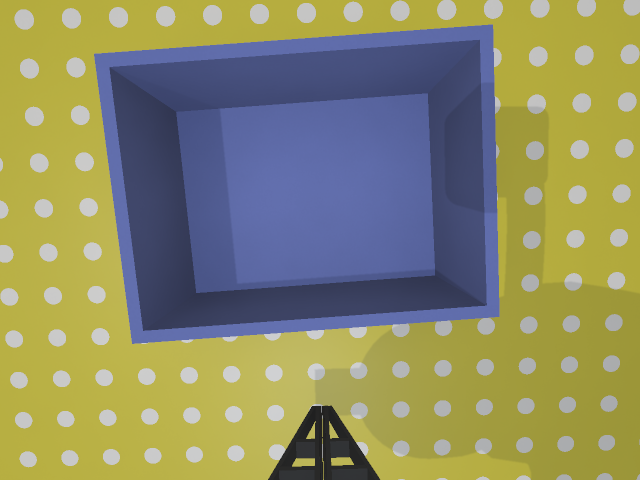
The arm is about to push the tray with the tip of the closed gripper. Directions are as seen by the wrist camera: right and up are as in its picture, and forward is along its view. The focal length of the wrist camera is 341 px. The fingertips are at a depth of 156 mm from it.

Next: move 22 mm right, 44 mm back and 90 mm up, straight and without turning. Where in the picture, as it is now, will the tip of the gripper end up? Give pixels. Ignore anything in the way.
(388, 204)

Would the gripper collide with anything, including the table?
Yes.
